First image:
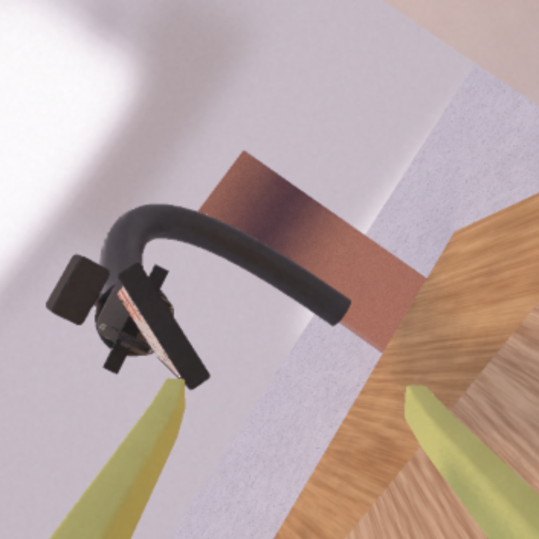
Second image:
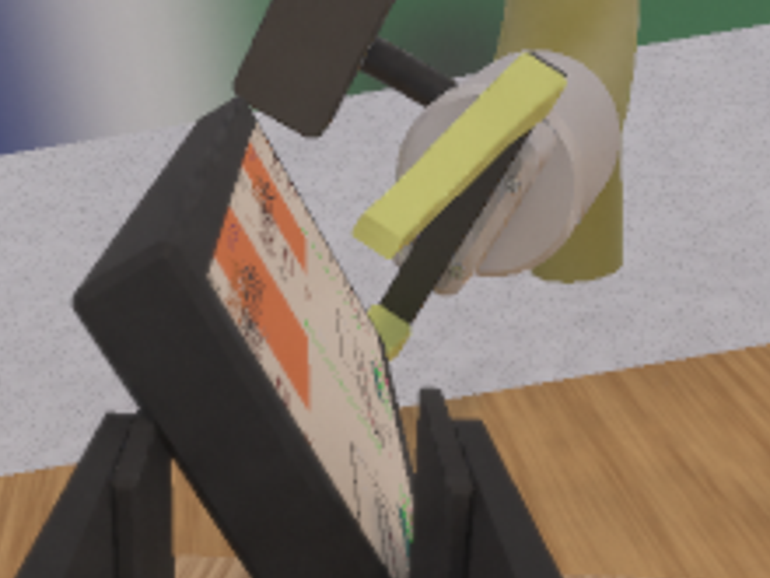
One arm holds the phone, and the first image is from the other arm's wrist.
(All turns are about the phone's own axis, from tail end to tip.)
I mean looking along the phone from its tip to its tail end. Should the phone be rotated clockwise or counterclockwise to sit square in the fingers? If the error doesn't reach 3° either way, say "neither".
Counterclockwise
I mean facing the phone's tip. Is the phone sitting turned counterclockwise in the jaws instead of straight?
No
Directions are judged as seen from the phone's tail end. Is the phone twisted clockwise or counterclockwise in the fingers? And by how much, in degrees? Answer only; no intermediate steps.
30.9° counterclockwise
